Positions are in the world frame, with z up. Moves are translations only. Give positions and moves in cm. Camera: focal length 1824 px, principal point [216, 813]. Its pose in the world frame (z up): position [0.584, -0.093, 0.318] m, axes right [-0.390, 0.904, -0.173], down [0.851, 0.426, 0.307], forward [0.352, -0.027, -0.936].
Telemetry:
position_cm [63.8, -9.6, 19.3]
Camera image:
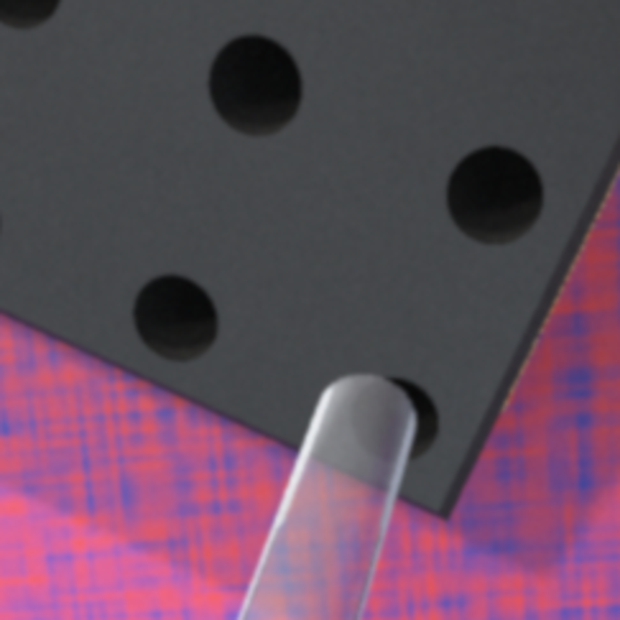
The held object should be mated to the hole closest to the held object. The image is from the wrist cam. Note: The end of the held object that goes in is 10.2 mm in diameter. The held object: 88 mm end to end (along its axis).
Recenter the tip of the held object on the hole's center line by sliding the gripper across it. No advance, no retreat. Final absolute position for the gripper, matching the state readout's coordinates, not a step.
[63.7, -9.6, 19.3]
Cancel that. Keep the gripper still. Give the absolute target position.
[63.8, -9.6, 19.3]
